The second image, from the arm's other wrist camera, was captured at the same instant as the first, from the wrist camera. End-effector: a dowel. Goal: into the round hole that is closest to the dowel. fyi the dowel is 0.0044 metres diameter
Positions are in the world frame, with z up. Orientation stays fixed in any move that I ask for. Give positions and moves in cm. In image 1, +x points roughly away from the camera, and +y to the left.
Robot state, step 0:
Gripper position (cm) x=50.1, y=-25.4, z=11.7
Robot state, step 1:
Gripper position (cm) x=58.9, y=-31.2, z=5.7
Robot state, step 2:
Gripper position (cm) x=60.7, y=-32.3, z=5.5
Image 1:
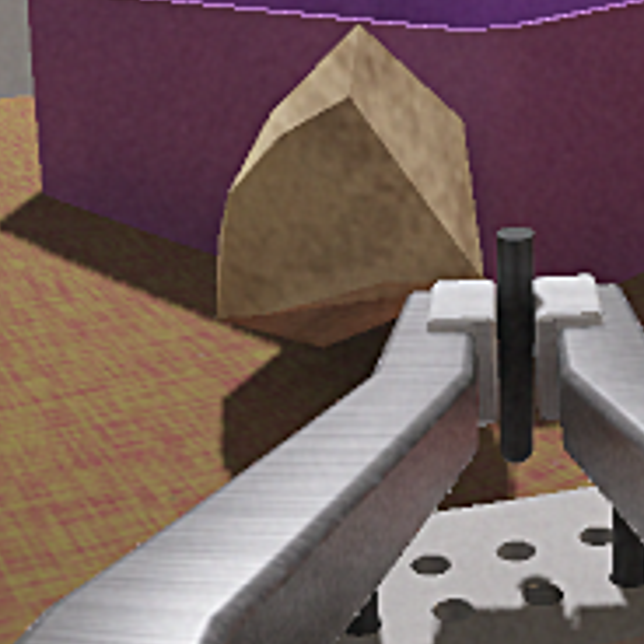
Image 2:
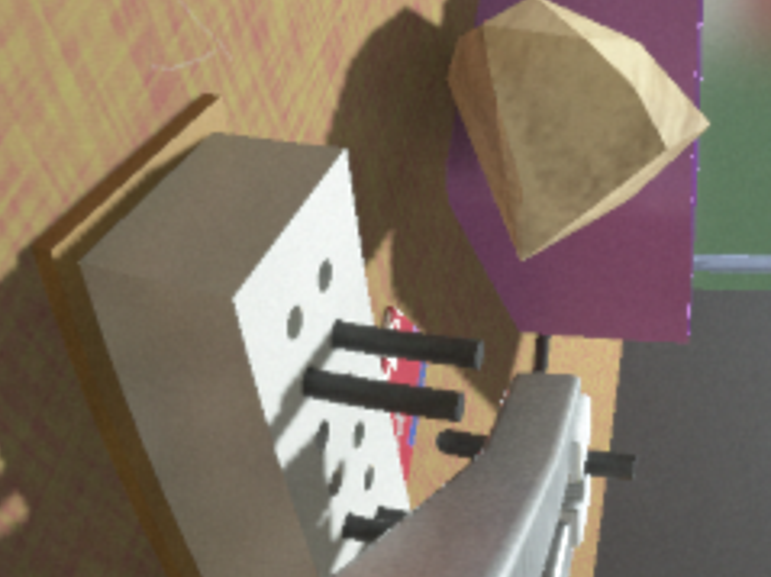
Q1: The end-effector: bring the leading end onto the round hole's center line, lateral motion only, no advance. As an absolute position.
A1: x=60.4, y=-32.3, z=5.5

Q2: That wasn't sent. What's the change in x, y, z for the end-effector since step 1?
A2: x=1.8, y=-1.1, z=-0.2

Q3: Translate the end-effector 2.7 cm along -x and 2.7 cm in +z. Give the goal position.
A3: x=58.0, y=-32.3, z=8.2
